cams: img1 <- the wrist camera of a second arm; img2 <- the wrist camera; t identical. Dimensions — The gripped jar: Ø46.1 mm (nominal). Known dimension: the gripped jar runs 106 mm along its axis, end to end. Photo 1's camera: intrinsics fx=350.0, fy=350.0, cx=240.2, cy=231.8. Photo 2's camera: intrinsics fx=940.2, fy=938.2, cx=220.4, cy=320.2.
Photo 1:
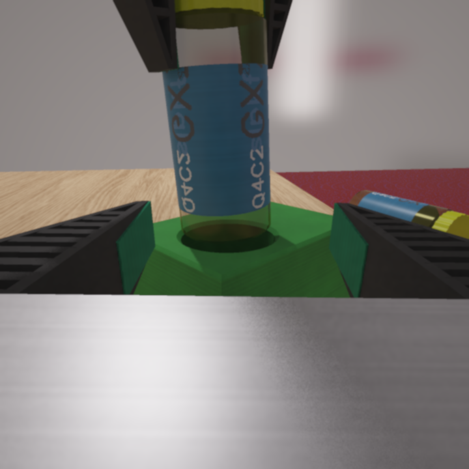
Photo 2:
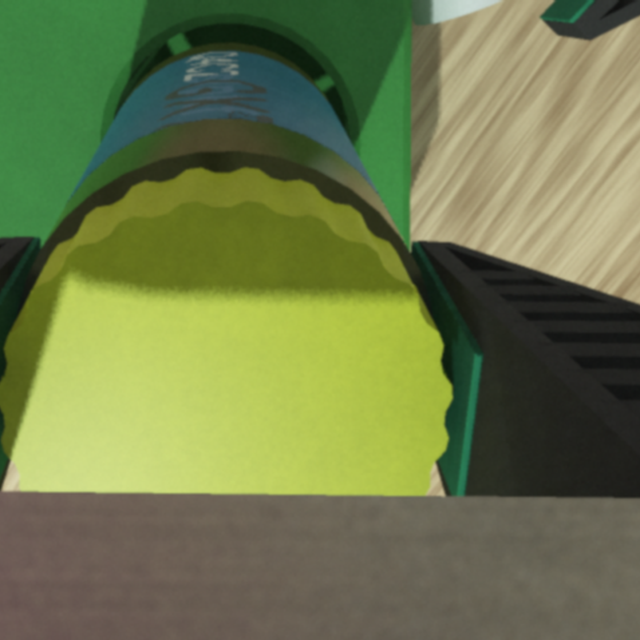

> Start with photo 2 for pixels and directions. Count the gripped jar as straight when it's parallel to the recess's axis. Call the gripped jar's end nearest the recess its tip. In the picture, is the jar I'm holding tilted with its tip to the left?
Yes
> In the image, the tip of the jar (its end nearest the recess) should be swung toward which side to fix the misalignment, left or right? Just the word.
right
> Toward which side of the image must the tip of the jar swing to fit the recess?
Right
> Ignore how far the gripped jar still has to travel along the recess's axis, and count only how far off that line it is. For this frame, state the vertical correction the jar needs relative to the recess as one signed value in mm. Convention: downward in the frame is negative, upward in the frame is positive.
+1.6 mm
